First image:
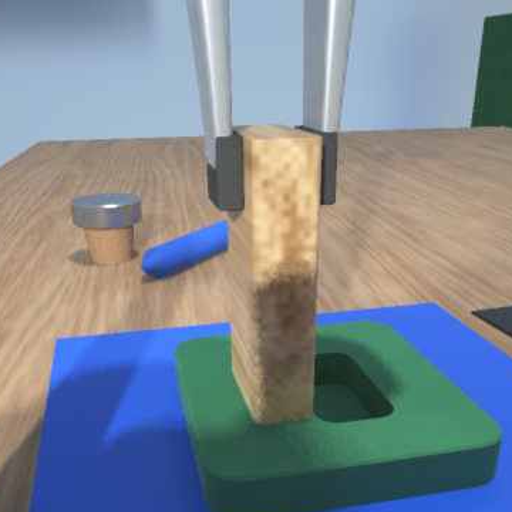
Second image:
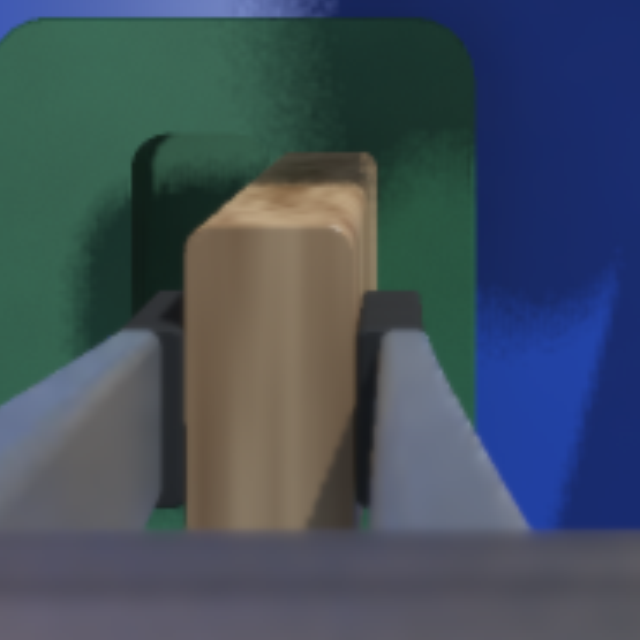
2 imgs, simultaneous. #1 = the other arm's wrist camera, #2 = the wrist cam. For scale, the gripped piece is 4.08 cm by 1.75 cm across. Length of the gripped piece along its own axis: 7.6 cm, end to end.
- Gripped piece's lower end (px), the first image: (269, 391)
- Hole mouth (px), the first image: (335, 383)
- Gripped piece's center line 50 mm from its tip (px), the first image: (269, 232)
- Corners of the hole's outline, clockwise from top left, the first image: (279, 357), (346, 350), (401, 415), (321, 425)
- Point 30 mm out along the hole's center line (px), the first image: (338, 295)
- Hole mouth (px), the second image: (201, 270)
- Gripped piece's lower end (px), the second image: (326, 269)
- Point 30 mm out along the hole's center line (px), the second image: (163, 312)
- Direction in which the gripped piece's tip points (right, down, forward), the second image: [0.01, -0.01, 1.00]
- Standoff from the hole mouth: 0 mm
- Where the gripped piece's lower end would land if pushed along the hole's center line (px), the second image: (326, 268)
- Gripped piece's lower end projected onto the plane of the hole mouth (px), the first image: (269, 392)
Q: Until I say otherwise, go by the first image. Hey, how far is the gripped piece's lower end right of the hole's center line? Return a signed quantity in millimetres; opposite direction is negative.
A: -21
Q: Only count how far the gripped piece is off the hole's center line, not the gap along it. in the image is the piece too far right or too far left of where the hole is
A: too far left
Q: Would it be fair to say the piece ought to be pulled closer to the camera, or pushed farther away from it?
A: pushed
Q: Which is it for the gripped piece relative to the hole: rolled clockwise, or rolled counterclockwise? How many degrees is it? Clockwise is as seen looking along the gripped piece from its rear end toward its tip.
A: 0 deg
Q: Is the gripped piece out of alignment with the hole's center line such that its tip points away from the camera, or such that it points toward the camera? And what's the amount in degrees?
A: Toward, 1 deg
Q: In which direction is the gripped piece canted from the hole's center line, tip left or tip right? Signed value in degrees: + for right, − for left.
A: 0
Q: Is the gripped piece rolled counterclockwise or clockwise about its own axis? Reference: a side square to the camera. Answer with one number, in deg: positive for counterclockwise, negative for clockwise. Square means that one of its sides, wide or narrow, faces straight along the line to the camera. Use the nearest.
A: 13
